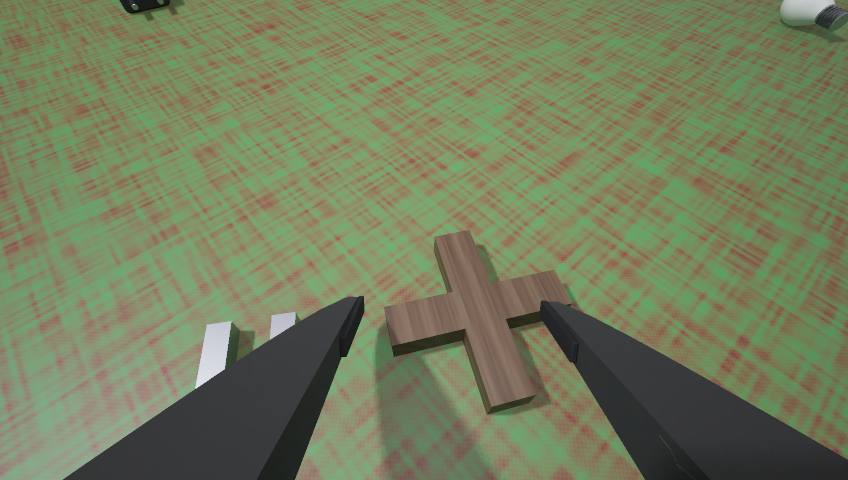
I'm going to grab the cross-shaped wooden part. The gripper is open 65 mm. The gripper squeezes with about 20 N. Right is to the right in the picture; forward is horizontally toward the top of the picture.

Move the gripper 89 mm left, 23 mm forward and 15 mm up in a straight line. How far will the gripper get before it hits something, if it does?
All the way
